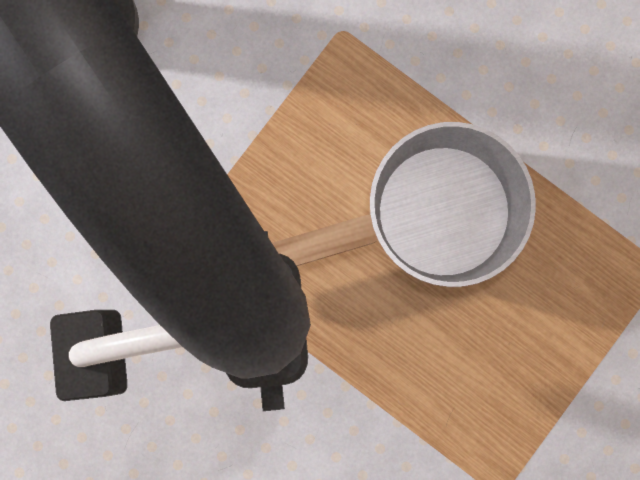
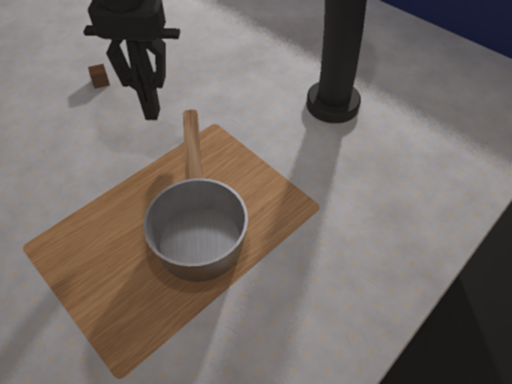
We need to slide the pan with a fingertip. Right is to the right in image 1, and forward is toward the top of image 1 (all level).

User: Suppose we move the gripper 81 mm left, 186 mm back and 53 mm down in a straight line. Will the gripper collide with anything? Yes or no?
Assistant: No
